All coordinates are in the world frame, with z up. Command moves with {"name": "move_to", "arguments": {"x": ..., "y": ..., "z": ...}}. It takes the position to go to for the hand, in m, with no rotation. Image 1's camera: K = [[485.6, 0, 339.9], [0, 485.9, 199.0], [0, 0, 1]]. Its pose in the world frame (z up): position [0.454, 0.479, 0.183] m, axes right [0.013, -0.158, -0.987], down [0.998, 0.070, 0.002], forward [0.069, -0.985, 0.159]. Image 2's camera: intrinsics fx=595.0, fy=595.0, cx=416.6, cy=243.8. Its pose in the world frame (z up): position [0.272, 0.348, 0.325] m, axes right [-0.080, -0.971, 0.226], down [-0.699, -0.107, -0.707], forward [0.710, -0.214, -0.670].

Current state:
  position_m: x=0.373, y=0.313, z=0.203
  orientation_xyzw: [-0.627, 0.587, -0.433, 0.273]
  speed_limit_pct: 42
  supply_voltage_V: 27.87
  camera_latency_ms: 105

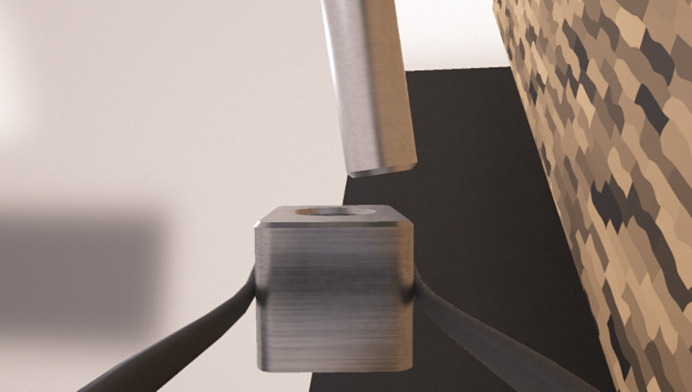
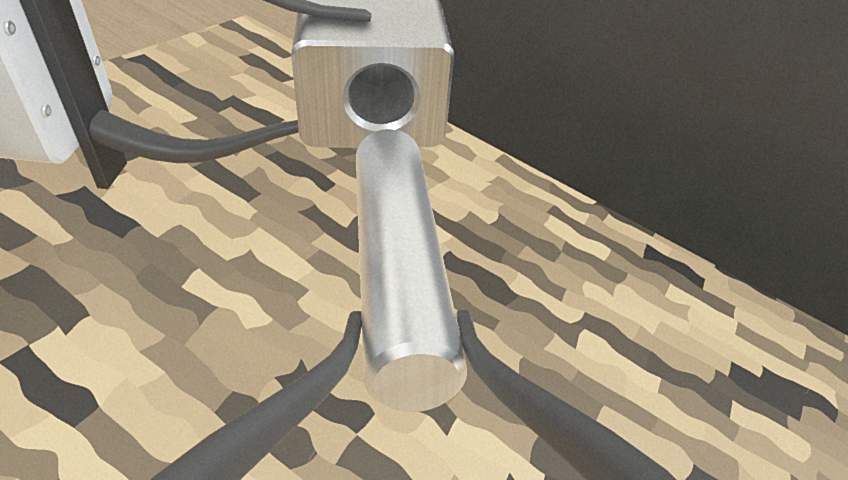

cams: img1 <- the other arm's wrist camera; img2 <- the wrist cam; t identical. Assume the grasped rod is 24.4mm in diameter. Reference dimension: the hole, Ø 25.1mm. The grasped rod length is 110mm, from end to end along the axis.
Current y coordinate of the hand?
0.313 m
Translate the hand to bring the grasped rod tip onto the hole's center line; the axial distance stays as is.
{"name": "move_to", "arguments": {"x": 0.373, "y": 0.318, "z": 0.219}}
